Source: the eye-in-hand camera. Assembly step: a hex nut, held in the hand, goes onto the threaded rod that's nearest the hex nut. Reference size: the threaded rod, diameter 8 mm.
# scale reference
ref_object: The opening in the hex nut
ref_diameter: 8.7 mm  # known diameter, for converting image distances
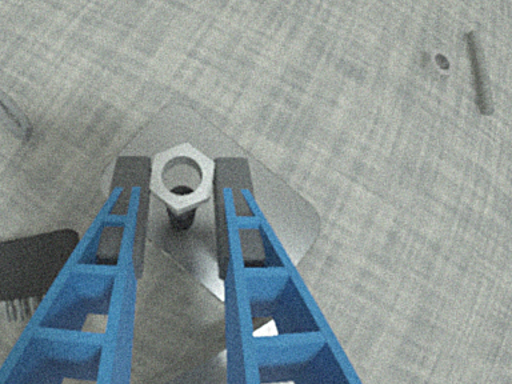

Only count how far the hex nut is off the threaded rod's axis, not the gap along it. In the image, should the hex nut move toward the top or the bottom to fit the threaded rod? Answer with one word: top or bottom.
bottom
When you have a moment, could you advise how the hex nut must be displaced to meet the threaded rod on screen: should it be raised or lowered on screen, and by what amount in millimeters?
Lowered, 3.2 mm
